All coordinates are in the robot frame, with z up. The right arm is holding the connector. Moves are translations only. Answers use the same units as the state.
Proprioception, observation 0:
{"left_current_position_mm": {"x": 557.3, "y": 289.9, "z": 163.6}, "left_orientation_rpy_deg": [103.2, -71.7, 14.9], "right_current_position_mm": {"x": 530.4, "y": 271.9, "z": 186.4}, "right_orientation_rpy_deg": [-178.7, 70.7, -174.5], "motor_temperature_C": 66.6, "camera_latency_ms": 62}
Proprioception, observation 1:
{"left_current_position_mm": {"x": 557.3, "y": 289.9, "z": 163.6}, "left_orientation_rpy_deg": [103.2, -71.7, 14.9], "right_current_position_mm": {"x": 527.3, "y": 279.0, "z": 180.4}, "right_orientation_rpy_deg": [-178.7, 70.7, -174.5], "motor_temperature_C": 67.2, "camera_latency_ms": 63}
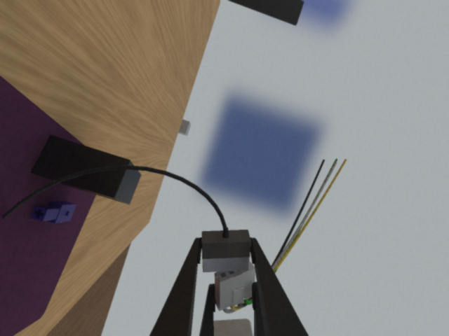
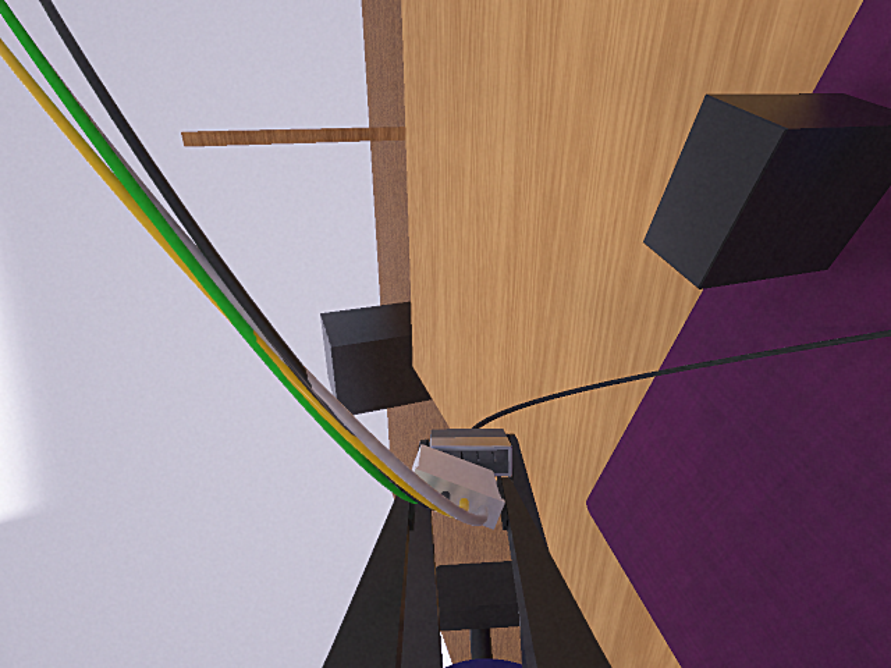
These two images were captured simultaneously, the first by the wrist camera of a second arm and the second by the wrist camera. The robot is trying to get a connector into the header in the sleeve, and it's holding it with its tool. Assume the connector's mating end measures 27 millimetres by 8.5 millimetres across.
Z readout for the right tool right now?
180.4

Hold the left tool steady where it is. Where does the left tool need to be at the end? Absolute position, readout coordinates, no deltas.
{"x": 557.3, "y": 289.9, "z": 163.6}
